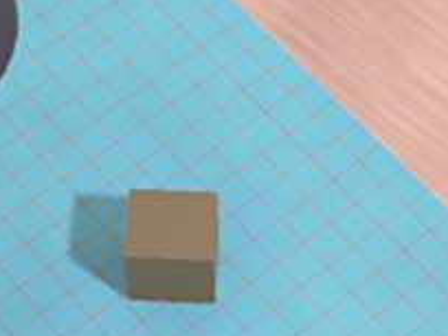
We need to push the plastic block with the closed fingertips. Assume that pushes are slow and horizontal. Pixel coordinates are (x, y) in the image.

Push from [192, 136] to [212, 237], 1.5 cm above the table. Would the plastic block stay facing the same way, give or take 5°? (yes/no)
no
